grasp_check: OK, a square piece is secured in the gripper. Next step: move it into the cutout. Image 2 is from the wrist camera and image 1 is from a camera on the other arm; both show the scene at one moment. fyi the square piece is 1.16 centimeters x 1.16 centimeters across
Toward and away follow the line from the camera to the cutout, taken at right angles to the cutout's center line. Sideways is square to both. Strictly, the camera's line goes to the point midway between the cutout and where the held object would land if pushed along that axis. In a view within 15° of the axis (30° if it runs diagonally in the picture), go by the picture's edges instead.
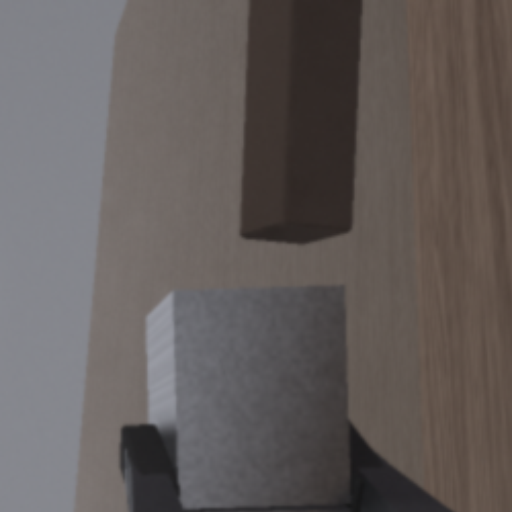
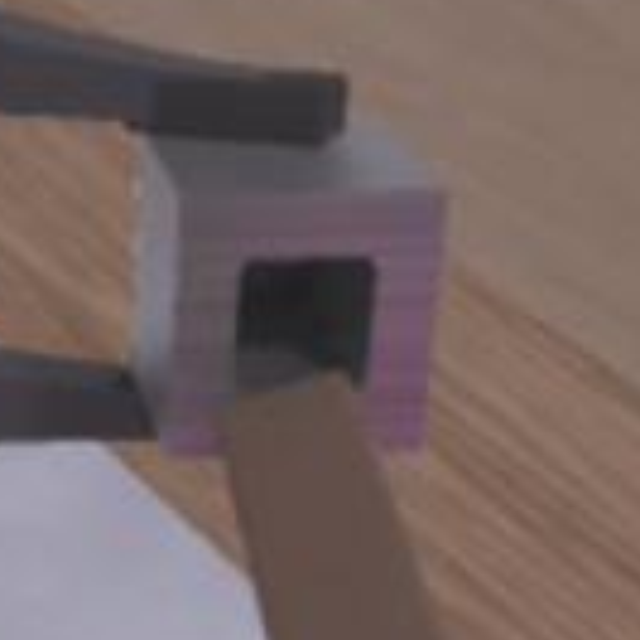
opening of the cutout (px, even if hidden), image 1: (237, 302)
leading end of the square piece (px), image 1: (294, 235)
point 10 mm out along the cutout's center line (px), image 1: (235, 232)
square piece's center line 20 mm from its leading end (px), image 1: (300, 91)
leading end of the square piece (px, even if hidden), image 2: (294, 450)
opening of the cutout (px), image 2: (303, 327)
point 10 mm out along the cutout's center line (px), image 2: (324, 360)
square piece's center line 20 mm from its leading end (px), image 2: (323, 544)
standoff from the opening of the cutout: 9.0 mm
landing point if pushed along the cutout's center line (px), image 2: (277, 418)
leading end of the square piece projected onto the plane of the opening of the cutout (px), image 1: (296, 298)
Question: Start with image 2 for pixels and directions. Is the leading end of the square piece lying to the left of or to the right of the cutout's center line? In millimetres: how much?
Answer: 5.6 mm left
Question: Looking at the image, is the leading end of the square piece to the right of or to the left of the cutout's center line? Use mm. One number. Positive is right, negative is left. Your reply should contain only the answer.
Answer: -5.6
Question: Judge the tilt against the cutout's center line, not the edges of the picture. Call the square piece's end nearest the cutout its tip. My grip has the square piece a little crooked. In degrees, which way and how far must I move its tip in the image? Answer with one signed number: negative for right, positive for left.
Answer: 4°
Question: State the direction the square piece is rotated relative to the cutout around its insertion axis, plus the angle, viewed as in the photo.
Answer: counterclockwise, 20°
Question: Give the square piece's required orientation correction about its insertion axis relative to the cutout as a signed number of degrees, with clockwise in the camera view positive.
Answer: 20°
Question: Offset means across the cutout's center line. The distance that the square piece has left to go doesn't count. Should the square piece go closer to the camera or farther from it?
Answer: Closer
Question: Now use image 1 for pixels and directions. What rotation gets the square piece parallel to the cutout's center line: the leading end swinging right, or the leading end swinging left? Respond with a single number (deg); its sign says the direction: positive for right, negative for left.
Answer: 4
